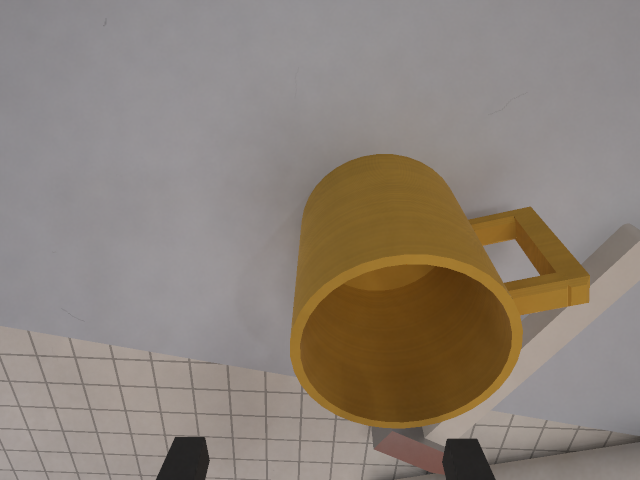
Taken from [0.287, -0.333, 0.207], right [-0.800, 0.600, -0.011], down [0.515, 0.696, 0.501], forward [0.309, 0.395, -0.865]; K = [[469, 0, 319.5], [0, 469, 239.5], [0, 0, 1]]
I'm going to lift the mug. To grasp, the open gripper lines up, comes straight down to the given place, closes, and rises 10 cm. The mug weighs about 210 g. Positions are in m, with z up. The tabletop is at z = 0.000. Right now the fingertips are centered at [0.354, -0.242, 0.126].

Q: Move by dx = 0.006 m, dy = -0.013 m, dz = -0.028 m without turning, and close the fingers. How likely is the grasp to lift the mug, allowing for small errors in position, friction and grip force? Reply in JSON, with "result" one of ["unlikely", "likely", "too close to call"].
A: {"result": "unlikely"}

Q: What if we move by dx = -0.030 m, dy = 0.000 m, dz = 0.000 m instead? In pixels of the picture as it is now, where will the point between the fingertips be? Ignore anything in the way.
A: [420, 405]

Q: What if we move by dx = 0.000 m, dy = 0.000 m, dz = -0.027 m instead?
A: [325, 374]

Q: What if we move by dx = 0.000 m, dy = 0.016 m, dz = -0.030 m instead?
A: [353, 396]

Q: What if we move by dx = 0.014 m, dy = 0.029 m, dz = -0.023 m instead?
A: [343, 449]

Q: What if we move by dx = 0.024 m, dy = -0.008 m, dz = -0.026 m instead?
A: [252, 394]

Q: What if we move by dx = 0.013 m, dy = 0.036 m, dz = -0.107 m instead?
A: [347, 309]
